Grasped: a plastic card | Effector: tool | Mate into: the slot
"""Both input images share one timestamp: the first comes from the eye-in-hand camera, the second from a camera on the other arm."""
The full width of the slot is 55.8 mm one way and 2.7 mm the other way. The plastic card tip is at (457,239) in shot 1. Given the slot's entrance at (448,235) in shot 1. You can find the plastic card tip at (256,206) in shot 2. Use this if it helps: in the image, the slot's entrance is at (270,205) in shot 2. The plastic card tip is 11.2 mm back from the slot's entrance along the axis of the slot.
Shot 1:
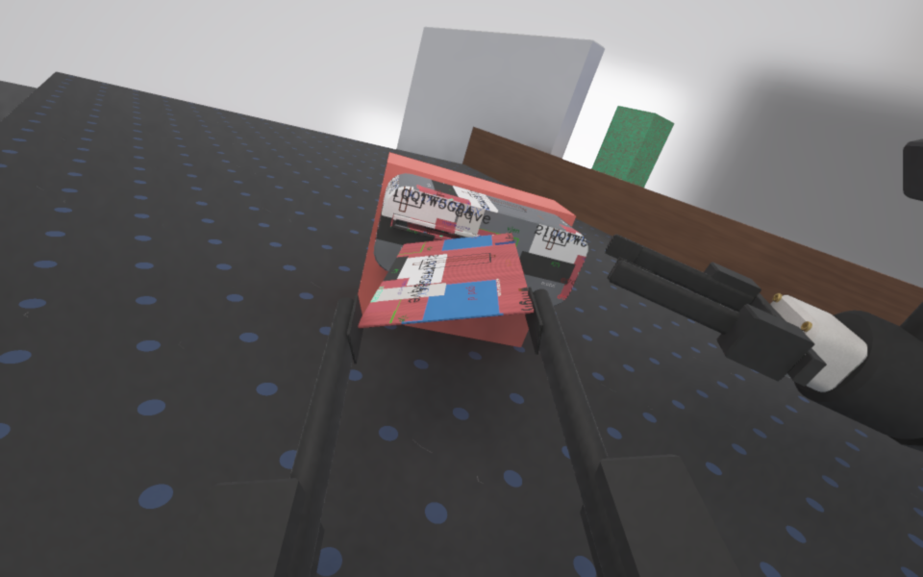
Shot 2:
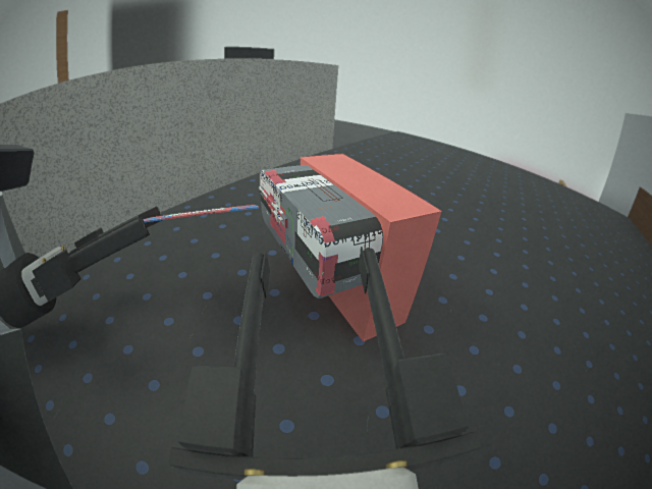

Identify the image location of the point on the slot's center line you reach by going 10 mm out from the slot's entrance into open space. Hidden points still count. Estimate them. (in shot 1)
(450,241)

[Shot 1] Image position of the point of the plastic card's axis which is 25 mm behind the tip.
(454,255)

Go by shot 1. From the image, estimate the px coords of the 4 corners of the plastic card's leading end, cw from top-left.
(407,243), (509,232), (509,234), (407,245)

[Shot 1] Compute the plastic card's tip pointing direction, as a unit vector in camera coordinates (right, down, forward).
[0.04, -0.39, 0.92]

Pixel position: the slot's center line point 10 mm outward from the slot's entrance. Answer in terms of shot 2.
(257,207)

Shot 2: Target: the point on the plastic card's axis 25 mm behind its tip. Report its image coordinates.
(221,210)

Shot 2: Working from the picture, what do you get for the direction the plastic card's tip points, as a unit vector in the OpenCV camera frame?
[0.95, -0.12, 0.28]

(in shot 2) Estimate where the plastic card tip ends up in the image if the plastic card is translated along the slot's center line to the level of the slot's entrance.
(271,203)

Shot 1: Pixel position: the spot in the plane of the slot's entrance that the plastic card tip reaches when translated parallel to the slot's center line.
(455,232)

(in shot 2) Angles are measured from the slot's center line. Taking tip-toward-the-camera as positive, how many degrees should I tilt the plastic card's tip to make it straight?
-9 degrees

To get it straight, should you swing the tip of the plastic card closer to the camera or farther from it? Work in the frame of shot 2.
farther

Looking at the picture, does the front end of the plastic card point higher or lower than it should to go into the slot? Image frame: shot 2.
lower

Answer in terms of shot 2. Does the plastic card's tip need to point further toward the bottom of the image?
No

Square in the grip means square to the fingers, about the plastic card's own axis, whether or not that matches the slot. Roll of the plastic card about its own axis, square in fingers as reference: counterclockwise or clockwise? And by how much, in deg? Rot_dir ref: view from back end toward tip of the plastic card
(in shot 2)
6 degrees counterclockwise

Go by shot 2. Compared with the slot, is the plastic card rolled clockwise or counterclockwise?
counterclockwise

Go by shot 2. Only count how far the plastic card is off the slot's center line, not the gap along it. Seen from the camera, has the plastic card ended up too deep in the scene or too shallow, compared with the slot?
Too shallow
